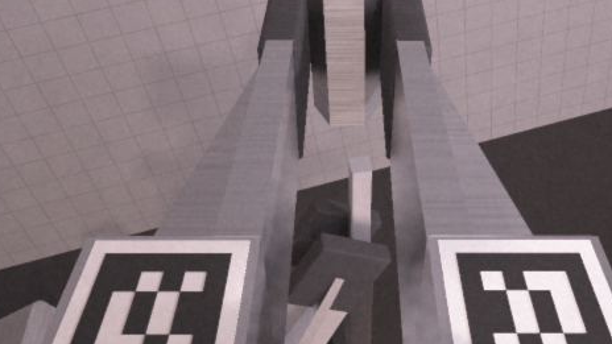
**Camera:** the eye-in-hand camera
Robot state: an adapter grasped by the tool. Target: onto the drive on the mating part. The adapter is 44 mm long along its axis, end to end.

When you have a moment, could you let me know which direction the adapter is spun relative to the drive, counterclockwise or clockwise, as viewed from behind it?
Clockwise
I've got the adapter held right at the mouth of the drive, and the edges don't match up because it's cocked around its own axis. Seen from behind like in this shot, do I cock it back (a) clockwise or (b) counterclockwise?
b
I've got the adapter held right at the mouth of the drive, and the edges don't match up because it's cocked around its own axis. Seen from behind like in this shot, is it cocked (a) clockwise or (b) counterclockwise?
a
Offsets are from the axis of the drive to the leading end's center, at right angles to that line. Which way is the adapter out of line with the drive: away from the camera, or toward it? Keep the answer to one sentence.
It is out of line toward the camera.
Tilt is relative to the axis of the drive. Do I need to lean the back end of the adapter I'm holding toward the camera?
No.
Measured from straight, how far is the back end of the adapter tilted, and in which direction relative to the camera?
1.8°, toward the camera
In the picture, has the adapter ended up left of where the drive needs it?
Yes
